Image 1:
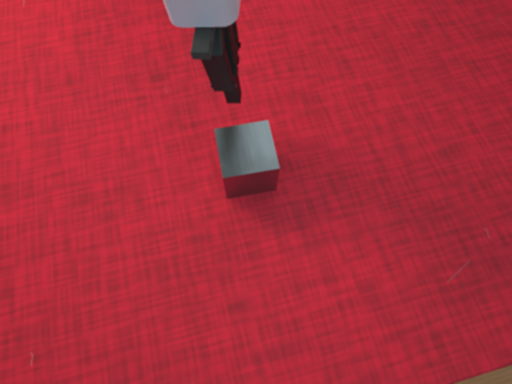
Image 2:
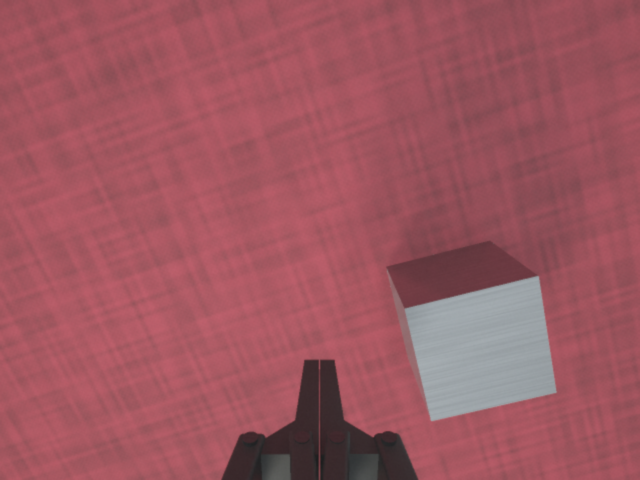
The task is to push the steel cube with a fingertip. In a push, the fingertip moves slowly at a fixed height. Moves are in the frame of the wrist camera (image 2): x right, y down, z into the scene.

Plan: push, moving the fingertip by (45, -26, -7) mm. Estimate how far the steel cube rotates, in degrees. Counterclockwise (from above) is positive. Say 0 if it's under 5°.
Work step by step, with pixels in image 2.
The push goes from (319, 373) to (441, 308).
In image 2, it goes mostly right.
The center of mass is at (462, 323). Projected to the push's height, it's at (471, 336).
The push's line passes above the center of mass.
Pushing right, above the center of mass, turns it clockwise.
Answer: -25
